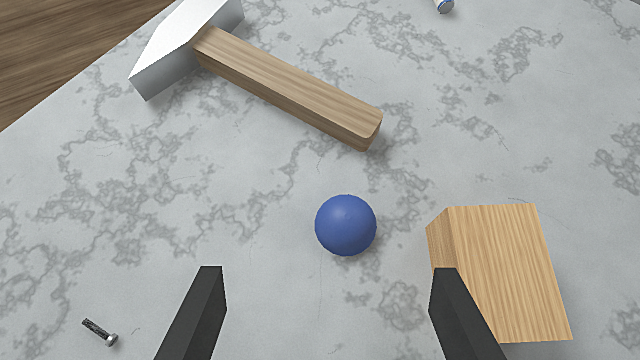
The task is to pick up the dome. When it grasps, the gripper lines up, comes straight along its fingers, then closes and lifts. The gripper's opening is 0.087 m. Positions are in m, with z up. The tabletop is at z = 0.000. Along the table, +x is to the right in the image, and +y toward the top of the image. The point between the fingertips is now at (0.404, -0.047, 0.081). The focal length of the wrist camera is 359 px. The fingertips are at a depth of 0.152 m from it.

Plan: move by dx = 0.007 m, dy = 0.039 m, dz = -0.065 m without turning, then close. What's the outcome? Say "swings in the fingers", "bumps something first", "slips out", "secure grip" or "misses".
slips out

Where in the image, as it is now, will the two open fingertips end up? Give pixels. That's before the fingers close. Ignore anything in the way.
(267, 233) and (405, 234)

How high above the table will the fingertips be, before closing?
0.016 m

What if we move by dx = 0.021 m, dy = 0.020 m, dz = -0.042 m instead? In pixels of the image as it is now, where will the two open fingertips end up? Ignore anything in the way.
(285, 257) and (443, 258)

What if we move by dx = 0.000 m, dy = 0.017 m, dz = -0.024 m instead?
(240, 257) and (412, 258)

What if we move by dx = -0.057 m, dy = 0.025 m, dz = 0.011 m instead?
(90, 221) and (296, 223)

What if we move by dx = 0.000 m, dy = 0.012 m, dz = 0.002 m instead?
(226, 257) and (428, 258)
